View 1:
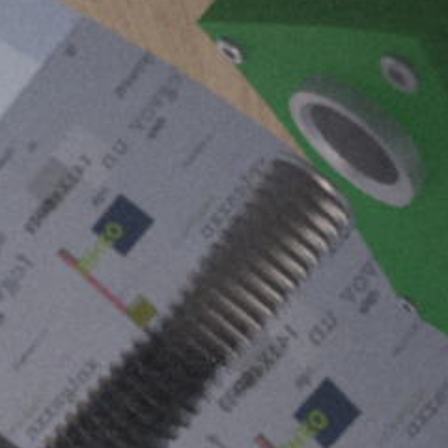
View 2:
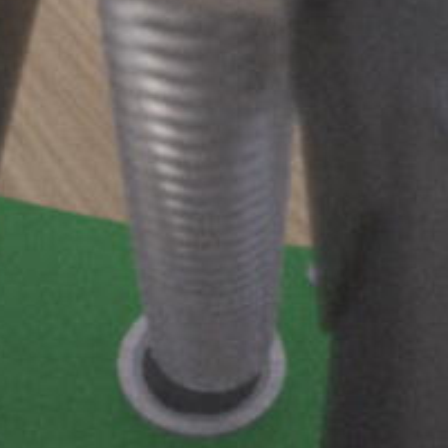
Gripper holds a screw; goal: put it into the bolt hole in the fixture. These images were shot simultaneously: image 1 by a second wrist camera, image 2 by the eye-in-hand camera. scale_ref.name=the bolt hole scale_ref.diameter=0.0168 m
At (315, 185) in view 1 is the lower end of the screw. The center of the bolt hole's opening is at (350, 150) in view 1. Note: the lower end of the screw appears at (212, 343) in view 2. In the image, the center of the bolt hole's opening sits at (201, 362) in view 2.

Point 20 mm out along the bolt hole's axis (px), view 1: (274, 245)
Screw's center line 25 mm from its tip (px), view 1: (216, 314)
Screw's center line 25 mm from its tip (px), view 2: (209, 258)
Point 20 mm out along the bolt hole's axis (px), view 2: (205, 308)
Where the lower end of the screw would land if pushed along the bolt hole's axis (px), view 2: (210, 364)
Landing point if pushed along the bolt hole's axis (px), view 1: (347, 144)
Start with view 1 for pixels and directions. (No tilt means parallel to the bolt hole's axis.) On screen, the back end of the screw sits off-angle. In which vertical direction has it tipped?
Down
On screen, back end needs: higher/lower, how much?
Higher, 2°
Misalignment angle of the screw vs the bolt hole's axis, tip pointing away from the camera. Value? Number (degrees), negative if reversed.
-2
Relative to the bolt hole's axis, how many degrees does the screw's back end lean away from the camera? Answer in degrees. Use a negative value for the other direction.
2
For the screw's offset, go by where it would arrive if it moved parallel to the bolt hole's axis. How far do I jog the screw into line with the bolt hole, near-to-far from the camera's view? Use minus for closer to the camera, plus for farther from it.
+0.9 mm
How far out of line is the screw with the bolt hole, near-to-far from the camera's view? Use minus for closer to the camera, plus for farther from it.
-0.9 mm
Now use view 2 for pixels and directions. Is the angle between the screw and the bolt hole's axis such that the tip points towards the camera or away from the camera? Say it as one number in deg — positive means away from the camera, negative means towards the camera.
-1
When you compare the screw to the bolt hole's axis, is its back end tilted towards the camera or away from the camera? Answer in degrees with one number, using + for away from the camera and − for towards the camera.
1
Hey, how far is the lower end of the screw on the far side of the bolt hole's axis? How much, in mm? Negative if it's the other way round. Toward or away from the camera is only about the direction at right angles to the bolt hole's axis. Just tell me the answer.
-0.3
